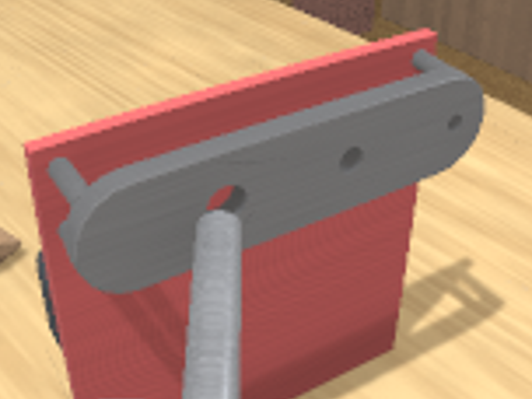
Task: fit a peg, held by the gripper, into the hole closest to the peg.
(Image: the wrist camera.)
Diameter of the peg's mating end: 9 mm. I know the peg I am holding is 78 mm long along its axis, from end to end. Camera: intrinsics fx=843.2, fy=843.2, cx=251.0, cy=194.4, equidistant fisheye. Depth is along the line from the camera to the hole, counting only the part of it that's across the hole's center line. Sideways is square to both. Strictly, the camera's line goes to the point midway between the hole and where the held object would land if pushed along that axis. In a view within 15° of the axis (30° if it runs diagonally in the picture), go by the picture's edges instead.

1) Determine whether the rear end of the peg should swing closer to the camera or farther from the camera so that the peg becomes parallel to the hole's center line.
Farther

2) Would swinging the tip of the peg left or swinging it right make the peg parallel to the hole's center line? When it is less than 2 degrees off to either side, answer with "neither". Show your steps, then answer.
Tip at x=219, y=224
30 mm back along its center line: x=214, y=332
If it were straight, that would be at x=305, y=315
The difference has a component of 76.0 px left
At about 5.83 px/mm, that's 76.0 / 5.83 = 13.0 mm
Its rear end leans asin(13.0 / 30) = 26° that way, so its tip points right
Final answer: Left
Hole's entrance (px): x=226, y=204
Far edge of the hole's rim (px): x=237, y=216
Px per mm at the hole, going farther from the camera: 3.5
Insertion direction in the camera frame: [-0.52, -0.50, 0.69]
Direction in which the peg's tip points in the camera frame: [0.00, -0.58, 0.82]
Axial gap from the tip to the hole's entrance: 3.2 mm
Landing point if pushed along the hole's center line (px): x=211, y=216
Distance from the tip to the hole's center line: 3.9 mm
